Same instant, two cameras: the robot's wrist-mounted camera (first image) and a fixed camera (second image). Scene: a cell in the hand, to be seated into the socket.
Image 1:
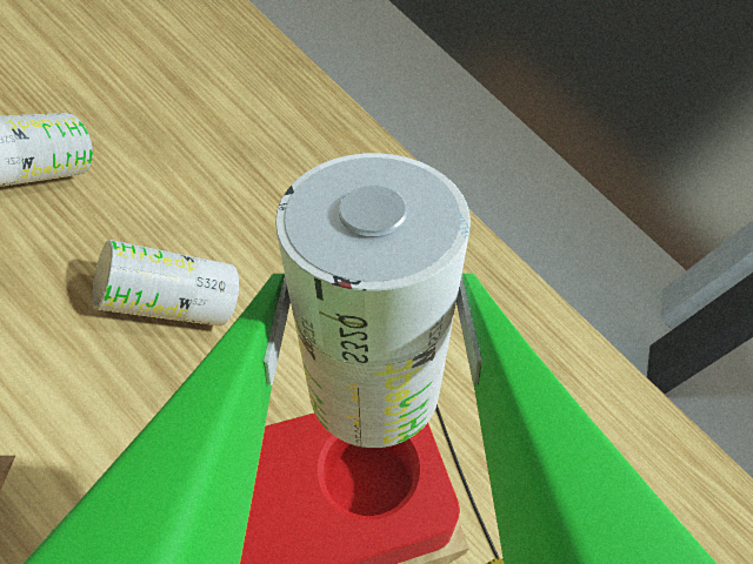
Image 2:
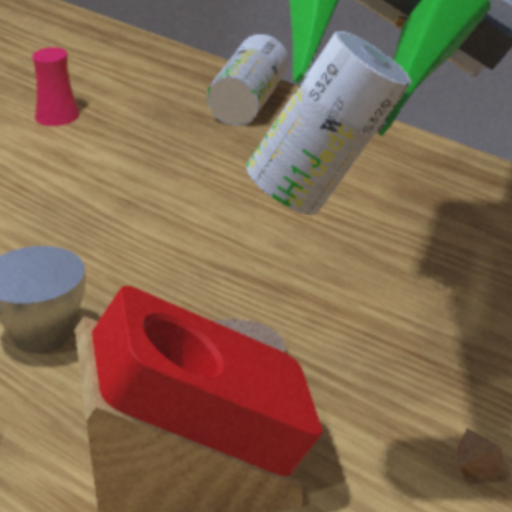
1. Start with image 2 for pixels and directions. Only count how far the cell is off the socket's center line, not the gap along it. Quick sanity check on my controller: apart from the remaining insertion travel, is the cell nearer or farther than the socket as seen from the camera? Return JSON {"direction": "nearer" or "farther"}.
{"direction": "farther"}
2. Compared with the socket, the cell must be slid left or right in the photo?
Right
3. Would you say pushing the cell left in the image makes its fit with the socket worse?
Yes
